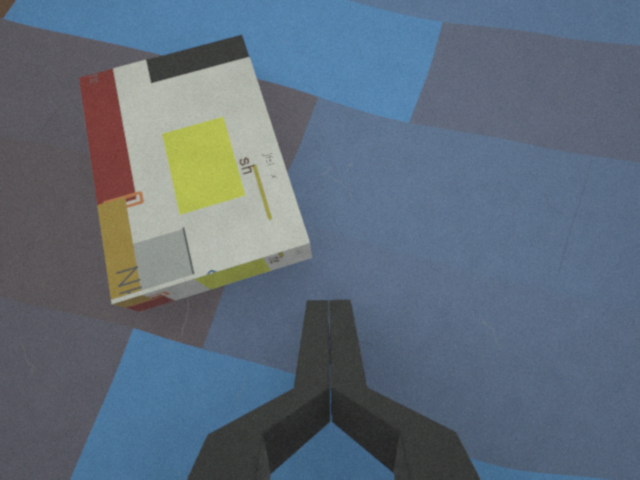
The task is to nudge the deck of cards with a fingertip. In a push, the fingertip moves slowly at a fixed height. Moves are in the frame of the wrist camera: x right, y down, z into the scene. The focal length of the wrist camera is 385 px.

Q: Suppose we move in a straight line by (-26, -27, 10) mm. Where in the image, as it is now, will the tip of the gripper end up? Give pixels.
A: (246, 228)

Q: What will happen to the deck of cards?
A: It slides along with almost no turn.
